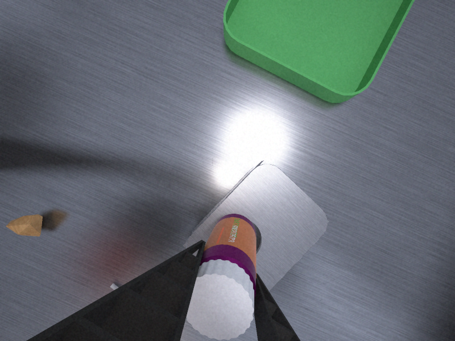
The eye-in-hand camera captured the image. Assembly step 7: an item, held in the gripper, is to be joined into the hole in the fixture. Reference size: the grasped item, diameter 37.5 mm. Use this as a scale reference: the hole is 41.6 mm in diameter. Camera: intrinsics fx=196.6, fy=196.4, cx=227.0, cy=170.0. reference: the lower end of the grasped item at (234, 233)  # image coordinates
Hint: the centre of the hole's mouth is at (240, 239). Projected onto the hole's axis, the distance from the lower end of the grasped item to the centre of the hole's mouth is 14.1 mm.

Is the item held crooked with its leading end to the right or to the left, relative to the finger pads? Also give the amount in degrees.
3° right

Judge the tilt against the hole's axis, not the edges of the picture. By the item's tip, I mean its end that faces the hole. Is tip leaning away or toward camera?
toward

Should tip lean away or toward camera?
away

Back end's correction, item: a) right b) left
a

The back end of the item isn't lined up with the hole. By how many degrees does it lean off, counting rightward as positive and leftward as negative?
-9°

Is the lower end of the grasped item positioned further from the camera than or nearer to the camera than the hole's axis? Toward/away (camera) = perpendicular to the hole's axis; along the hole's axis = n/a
nearer

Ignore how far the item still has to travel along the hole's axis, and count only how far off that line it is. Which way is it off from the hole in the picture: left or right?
Left
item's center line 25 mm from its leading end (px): (231, 247)
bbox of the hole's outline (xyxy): [218, 218, 261, 261]
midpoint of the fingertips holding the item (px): (227, 260)
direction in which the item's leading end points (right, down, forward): [0.14, -0.13, 0.98]
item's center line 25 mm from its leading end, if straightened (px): (236, 243)
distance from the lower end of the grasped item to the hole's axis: 12.4 mm
